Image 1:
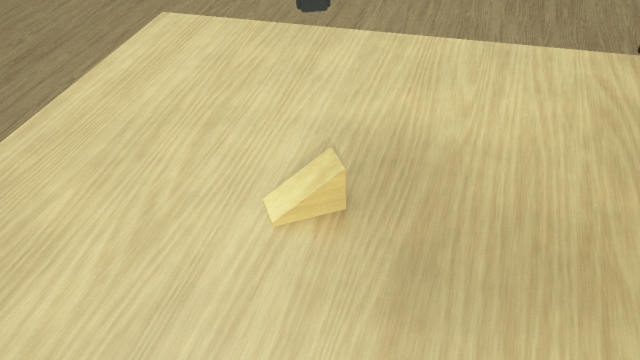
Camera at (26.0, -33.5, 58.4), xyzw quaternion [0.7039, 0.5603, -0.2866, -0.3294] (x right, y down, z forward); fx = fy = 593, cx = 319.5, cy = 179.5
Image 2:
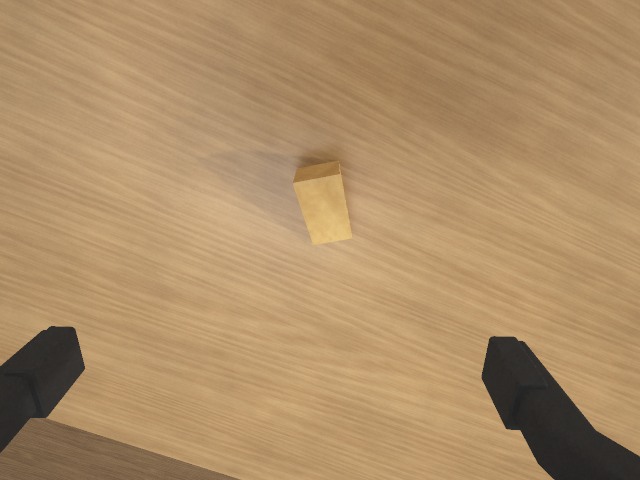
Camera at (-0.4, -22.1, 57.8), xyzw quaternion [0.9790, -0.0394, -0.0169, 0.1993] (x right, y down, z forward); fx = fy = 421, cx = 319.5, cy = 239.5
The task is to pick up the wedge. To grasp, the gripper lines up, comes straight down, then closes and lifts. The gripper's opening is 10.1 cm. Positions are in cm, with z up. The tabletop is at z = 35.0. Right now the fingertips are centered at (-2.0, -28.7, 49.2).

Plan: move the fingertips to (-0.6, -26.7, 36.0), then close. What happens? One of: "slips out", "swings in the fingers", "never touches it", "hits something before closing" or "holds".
slips out

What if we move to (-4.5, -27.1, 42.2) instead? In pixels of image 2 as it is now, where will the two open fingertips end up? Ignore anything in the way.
(105, 205) and (362, 210)

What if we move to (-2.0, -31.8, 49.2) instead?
(117, 438) and (479, 447)

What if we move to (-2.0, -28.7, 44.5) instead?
(153, 264) and (438, 270)

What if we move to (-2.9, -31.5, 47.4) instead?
(112, 385) and (431, 393)

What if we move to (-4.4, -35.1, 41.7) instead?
(159, 362) and (370, 367)

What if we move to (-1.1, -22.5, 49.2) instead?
(31, 84) and (556, 93)
